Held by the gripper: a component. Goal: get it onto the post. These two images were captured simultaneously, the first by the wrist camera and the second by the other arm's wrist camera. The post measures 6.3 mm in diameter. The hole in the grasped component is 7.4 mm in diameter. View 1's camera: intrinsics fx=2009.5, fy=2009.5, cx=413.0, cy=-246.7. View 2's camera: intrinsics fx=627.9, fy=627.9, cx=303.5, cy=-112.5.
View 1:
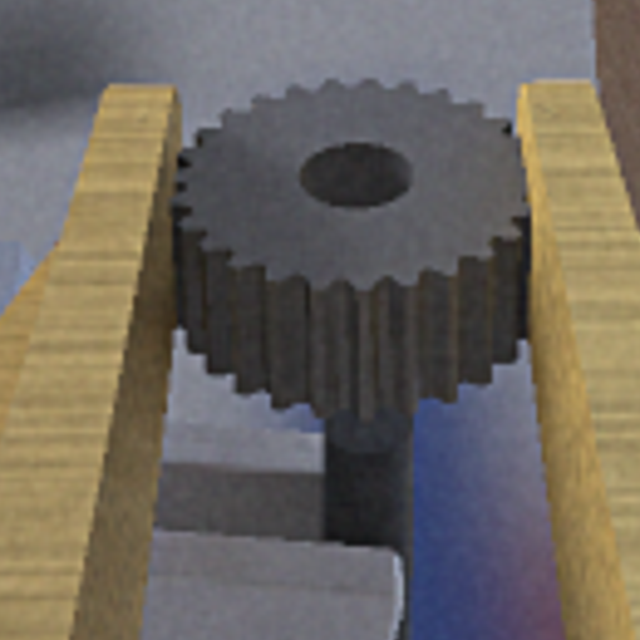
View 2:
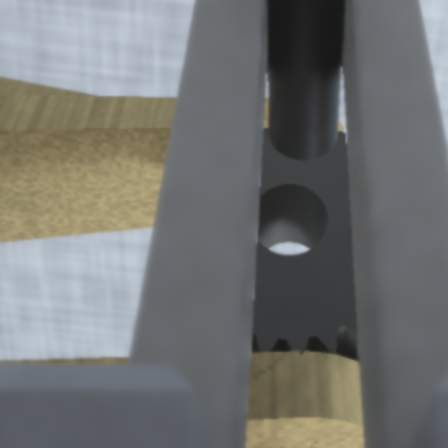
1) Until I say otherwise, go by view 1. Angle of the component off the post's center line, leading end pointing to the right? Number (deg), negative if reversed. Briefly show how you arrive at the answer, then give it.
Leading end at (358, 297)
10 mm back along its center line: (356, 167)
If it were straight, that would be at (358, 167)
The difference has a component of 1.7 px to the left
At about 15.68 px/mm, that's 1.7 / 15.68 = 0.1 mm
Its back end leans asin(0.1 / 10) = 1° that way, so its leading end points to the right
Final answer: 1
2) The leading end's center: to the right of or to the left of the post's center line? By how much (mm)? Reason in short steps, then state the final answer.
Leading end at (358, 297), post at (368, 421)
Gap along the axis ≈ 11.0 mm
Pushed straight on, it lands at (358, 433)
Its miss has a component of 9.3 px to the left
Scale that way ≈ 14.73 px/mm
Offset = 9.3 / 14.73 = 0.6 mm
Final answer: 0.6 mm left
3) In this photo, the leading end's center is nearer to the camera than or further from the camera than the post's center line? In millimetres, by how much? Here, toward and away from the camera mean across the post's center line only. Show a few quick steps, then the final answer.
View 1: leading end at (358, 297), post at (368, 421)
View 2: leading end at (289, 217), post at (303, 130)
Let g be the gap along the axis, d the offset away from view 1's camera, and s the offset to the right in view 1
s ≈ -0.6 mm
In view 1 it looks 7.7 mm out along the axis: 0.77 g + 0.64 d = 7.7
In view 2 it looks -1.1 mm across the axis (right is positive): 1.0 d - 0.08 s = -1.1
Solving: g = 11.0 mm, d = -1.1 mm
Final answer: 1.1 mm nearer
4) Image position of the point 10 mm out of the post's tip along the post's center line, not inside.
(368, 299)
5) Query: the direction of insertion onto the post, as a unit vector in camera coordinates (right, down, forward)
[-0.01, 0.93, 0.37]
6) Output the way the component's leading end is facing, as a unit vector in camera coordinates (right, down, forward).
[0.00, 0.93, 0.37]
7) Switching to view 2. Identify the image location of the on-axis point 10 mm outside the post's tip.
(301, 203)
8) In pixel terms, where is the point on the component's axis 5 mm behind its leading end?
(288, 249)
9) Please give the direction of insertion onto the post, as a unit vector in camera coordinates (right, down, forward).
[0.02, -0.89, -0.46]
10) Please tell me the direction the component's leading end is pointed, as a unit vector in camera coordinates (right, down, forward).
[0.02, -0.89, -0.45]
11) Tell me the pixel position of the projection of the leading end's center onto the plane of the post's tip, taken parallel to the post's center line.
(290, 137)
